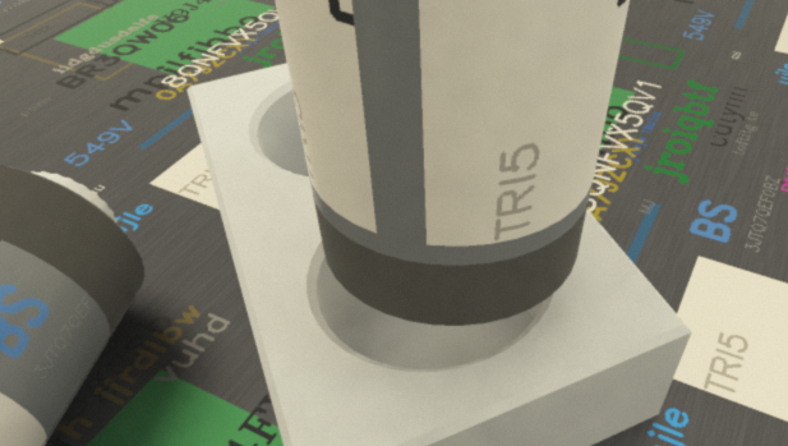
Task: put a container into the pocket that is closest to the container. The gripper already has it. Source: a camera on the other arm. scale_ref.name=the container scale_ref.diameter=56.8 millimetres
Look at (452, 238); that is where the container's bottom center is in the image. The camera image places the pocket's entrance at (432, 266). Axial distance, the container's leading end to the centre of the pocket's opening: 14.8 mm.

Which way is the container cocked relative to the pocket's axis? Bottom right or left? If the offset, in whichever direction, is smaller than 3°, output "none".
left
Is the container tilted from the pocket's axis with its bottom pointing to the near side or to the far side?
near side
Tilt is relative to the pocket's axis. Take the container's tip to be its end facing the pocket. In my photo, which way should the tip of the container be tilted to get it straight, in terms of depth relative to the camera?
Away from the camera
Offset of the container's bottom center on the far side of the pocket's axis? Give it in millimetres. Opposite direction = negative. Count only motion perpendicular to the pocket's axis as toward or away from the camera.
-6.0
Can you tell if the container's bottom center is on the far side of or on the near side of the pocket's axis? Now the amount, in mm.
near side, 6.0 mm
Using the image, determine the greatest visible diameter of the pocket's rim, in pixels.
235 px
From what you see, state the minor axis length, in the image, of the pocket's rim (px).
172 px
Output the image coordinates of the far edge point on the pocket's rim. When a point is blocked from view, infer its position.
(425, 190)
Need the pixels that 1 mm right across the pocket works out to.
4.0
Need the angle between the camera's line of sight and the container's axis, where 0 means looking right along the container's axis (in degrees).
50°
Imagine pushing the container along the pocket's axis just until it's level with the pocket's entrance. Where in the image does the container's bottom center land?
(456, 281)
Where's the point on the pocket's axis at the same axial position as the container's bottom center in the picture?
(426, 223)
